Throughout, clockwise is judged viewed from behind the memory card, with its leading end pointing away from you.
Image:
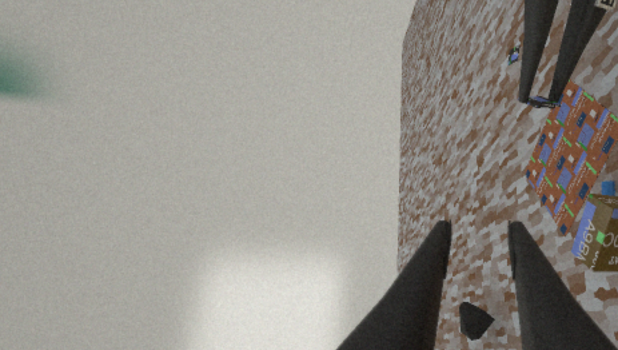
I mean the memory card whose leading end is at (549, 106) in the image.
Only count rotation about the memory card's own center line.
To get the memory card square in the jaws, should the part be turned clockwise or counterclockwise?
Counterclockwise
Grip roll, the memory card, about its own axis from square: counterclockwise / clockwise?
Clockwise
